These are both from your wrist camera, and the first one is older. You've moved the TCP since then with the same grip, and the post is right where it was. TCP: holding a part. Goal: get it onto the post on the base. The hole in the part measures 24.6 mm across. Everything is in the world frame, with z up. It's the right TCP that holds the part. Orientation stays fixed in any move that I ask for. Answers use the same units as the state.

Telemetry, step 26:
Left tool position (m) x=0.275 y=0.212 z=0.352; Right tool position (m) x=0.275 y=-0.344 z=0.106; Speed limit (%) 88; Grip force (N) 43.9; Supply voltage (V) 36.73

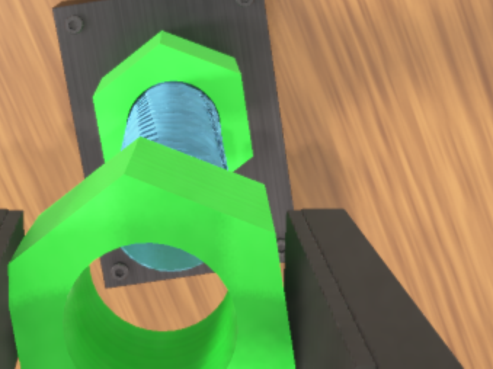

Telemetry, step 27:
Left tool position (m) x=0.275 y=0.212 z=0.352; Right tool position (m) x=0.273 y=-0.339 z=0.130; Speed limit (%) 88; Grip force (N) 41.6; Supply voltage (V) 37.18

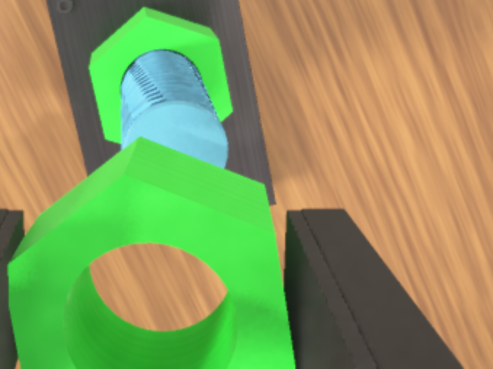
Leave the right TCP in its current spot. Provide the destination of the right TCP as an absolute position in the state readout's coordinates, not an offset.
x=0.273 y=-0.339 z=0.130

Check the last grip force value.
41.6 N

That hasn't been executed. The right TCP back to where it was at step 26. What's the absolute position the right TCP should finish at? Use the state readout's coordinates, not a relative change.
x=0.275 y=-0.344 z=0.106
